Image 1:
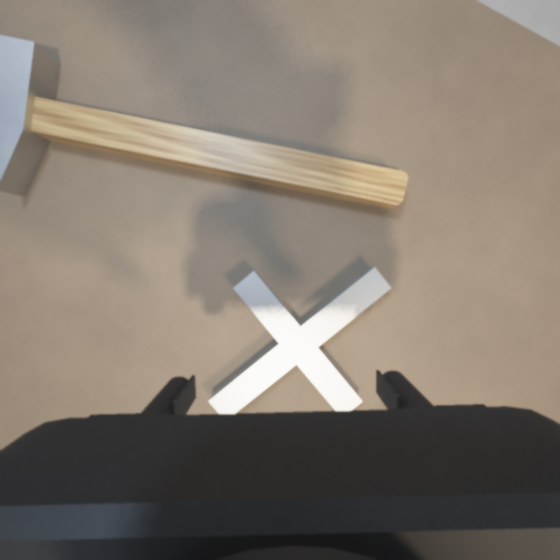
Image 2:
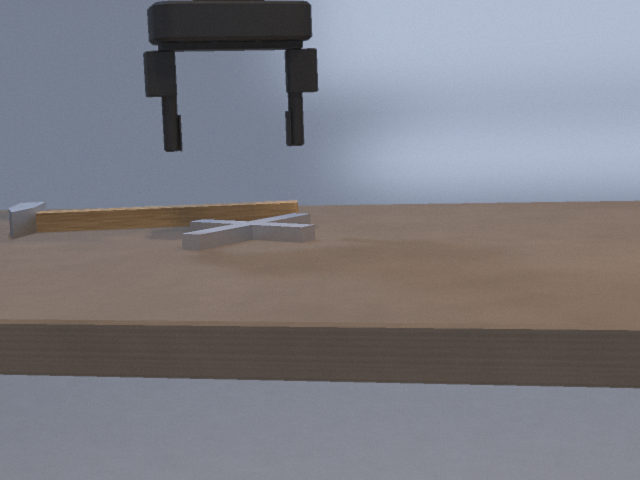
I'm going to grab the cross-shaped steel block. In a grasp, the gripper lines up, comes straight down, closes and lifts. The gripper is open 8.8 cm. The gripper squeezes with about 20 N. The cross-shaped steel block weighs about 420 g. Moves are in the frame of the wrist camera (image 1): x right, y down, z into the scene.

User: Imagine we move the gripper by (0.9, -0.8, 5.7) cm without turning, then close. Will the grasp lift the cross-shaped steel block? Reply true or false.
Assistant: false
